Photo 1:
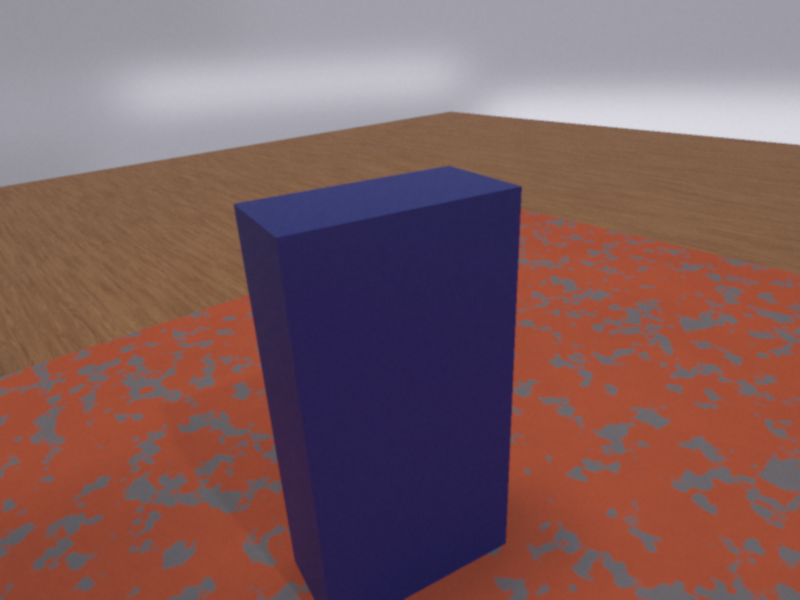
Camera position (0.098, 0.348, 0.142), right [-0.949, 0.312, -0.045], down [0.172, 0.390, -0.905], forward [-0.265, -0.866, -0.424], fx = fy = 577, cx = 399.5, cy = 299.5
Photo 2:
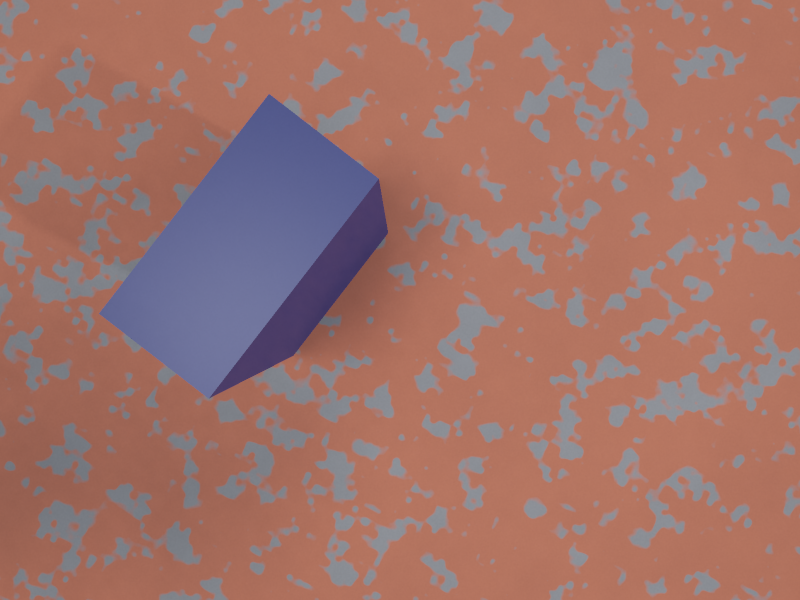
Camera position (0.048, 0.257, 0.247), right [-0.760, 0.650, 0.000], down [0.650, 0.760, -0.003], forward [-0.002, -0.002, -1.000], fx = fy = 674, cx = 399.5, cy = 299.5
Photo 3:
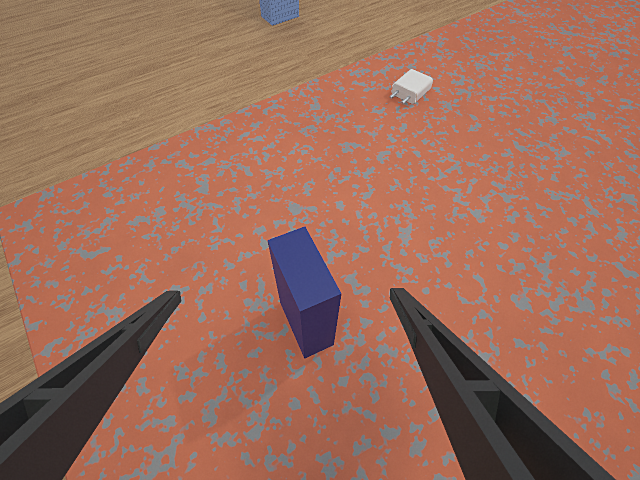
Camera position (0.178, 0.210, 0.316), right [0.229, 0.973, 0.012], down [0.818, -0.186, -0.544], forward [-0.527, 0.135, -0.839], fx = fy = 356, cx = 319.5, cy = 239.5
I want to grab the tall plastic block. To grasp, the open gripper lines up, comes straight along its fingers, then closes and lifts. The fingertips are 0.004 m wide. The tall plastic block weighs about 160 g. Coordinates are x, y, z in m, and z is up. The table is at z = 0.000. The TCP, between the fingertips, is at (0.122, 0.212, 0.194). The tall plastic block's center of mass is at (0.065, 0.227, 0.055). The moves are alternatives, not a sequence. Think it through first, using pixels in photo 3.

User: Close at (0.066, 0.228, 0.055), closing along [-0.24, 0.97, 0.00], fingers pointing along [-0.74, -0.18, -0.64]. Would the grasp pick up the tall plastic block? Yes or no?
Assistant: Open fingertips: (260, 320) and (348, 279)
Their height above the table: 0.055 m
Way in: clear.
The fingers overlap it by 0.039 m from their tips.
Width at the pads: 0.028 m
Once gripped, the pads press on it head-on.
Weight: about 160 g
Center of mass: (304, 299)
The pads can hold that.
Answer: Yes

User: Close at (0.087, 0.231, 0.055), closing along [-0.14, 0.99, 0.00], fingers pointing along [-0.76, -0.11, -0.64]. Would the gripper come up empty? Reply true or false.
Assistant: Open fingertips: (266, 342) and (361, 306)
Their height above the table: 0.055 m
Way in: clear.
The fingers overlap it by 0.011 m from their tips.
Width at the pads: 0.028 m
Once gripped, the pads press on it head-on.
Weight: about 160 g
Center of mass: (304, 299)
The pads can hold that.
Answer: false

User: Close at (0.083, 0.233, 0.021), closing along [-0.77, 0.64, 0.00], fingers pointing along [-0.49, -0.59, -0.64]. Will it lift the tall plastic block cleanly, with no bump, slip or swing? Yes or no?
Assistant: Open fingertips: (295, 375) and (336, 294)
Their height above the table: 0.021 m
Way in: clear.
The fingers overlap it by 0.021 m from their tips.
They meet a corner or a slope.
That's too steep for friction to hold.
Answer: No

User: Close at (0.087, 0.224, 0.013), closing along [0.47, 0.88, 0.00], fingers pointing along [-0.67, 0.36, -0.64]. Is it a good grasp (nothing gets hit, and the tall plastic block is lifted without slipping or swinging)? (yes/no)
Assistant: Open fingertips: (264, 331) and (351, 354)
Their height above the table: 0.013 m
Way in: clear.
The fingers overlap it by 0.015 m from their tips.
They meet a corner or a slope.
That's too steep for friction to hold.
Answer: no

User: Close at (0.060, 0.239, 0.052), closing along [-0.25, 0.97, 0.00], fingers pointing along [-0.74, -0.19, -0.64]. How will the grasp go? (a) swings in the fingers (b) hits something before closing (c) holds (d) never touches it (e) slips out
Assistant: Open fingertips: (274, 312) and (359, 271)
Their height above the table: 0.052 m
Way in: clear.
The fingers overlap it by 0.043 m from their tips.
Width at the pads: 0.031 m
Once gripped, the pads press on it head-on.
Weight: about 160 g
Center of mass: (304, 299)
The pads can hold that.
Answer: c
